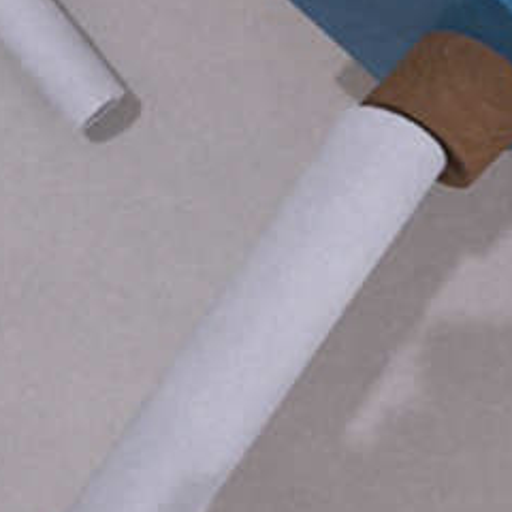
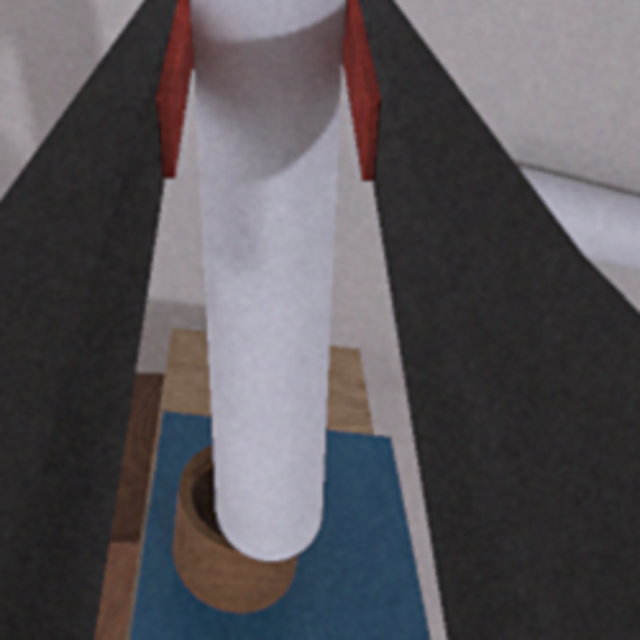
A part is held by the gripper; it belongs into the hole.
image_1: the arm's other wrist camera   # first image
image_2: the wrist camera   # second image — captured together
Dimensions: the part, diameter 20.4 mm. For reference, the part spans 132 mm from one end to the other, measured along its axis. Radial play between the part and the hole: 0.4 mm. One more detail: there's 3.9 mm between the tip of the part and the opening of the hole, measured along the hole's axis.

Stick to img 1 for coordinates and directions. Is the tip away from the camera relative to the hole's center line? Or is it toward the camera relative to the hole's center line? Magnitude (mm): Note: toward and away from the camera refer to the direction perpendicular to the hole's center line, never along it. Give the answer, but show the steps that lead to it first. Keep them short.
Img 1: tip at (391, 140), hole at (413, 144)
Img 2: tip at (269, 505), hole at (242, 491)
Let g be the gap along the axis, d the offset away from img 1's camera, and s the offset to the right in img 1
s ≈ -3.4 mm
In img 1 it looks 1.8 mm out along the axis: 0.96 g + 0.29 d = 1.8
In img 2 it looks -1.4 mm out along the axis: 0.67 g + 0.7 d - 0.23 s = -1.4
Solving: g = 4.0 mm, d = -6.9 mm
=> Toward, 6.9 mm
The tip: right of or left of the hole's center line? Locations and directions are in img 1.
Left
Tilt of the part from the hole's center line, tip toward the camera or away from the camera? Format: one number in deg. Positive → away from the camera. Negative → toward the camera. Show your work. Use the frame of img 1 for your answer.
If it were straight, the part would be seen about 74° from end-on
It's seen about 66° from end-on
Its back end leans 74 - 66 = 8° toward the camera, so its tip points away from the camera
=> 8
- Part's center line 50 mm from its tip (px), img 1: (238, 360)
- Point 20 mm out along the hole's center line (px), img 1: (339, 221)
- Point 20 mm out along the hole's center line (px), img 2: (253, 414)
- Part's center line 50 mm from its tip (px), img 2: (268, 322)
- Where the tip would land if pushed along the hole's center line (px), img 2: (266, 520)
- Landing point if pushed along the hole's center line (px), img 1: (407, 124)
